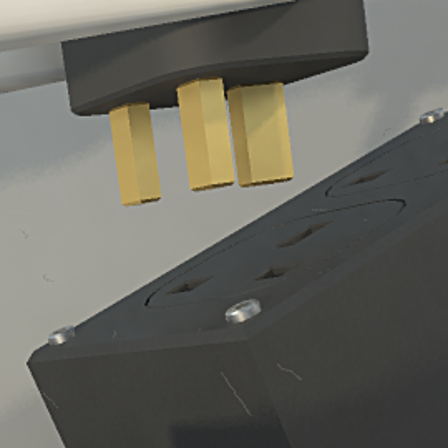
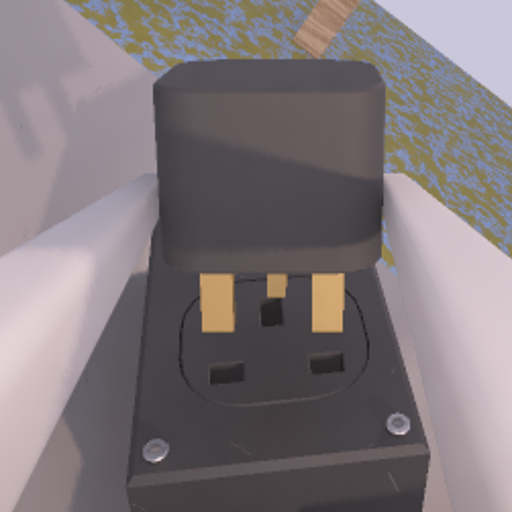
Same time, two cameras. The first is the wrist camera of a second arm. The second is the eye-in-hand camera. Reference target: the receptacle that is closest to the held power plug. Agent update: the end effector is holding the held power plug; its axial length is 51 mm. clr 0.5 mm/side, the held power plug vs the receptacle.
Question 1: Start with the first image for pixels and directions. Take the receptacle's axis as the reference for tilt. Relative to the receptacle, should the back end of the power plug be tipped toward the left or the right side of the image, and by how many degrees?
Toward the left side, 15 degrees
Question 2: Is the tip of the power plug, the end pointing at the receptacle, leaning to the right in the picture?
No
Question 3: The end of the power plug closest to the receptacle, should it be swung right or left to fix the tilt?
It should be swung right.
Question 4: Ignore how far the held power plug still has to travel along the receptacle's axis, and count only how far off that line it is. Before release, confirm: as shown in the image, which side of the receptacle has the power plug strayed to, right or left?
Left
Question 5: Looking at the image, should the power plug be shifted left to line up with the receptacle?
No
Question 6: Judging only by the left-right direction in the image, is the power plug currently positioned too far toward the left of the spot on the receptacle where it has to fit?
Yes
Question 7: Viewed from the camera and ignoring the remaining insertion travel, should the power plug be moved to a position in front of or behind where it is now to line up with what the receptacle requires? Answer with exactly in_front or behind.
behind
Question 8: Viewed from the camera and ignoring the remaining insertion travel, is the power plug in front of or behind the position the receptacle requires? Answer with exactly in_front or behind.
in_front
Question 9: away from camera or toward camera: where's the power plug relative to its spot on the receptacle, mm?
toward camera, 2.7 mm
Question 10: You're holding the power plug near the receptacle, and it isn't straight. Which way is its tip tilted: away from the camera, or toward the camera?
toward
